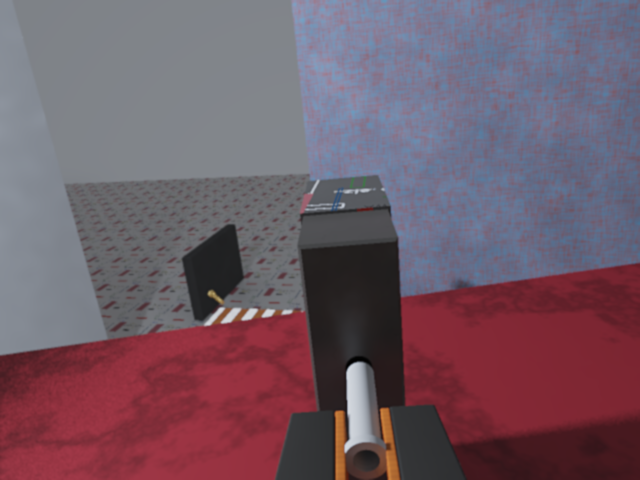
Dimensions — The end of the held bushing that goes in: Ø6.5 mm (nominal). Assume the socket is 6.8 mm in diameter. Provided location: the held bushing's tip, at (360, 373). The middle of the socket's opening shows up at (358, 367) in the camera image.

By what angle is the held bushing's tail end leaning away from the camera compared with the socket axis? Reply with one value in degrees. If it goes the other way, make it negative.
-2.0
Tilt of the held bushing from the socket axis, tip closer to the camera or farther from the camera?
Farther
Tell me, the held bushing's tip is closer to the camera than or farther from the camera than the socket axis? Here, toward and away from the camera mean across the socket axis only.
Farther
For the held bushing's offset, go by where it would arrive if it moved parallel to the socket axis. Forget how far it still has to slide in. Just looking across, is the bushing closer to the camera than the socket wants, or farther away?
farther away
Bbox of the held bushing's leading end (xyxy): [347, 362, 373, 385]
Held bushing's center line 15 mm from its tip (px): (363, 412)
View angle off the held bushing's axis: 33.2 deg
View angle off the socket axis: 34.4 deg
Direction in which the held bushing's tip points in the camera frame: [0.04, -0.31, 0.95]
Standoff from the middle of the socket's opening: 1.9 mm
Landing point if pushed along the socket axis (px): (359, 369)
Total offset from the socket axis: 0.7 mm
